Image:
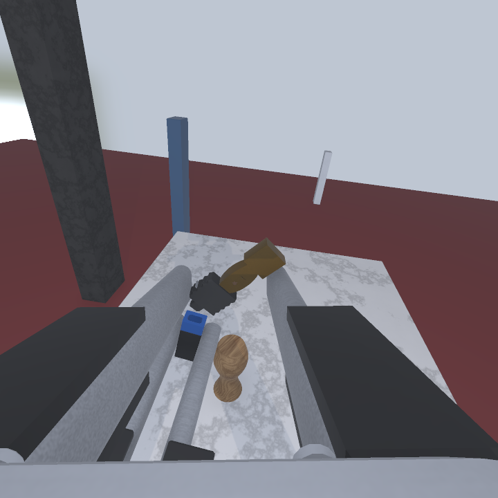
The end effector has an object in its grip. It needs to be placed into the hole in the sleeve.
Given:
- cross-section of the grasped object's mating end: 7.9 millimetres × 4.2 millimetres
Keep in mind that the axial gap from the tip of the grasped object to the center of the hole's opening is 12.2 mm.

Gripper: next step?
Tilt the object's tail end 33.5° left, pivoting on its leading end. Turn it 6.9° clockwise, as seen from its tail end. Move the object 2.4 mm right and 2.9 mm away from the camera. Then push it straight in.
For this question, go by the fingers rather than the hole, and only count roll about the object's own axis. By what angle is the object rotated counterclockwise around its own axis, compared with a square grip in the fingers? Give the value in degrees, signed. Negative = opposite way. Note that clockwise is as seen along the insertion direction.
-1.4
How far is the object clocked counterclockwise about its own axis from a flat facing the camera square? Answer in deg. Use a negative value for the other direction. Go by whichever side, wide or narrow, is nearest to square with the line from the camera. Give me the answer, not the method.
29.9
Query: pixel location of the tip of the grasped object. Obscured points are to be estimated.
(193, 306)
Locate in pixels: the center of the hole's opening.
(195, 318)
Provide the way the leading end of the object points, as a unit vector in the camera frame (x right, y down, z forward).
[-0.76, 0.55, 0.35]
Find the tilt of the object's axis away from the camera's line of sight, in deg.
53.2
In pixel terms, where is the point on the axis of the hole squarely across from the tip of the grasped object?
(198, 304)
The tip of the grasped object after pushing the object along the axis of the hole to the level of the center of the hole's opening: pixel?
(190, 321)
